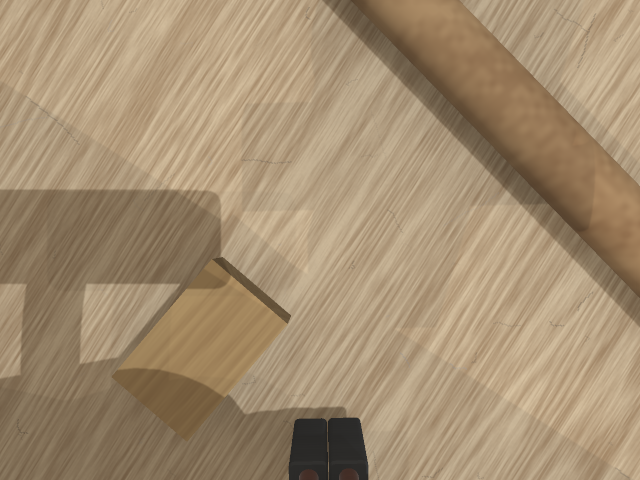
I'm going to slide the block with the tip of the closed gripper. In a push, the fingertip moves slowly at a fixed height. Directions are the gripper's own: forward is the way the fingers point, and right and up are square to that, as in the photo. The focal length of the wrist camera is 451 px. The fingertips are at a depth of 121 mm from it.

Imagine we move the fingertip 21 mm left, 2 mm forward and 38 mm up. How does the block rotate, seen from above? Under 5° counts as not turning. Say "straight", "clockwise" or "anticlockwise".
anticlockwise

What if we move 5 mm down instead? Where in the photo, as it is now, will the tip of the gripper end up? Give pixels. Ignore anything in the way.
[328, 471]

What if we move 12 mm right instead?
[373, 451]
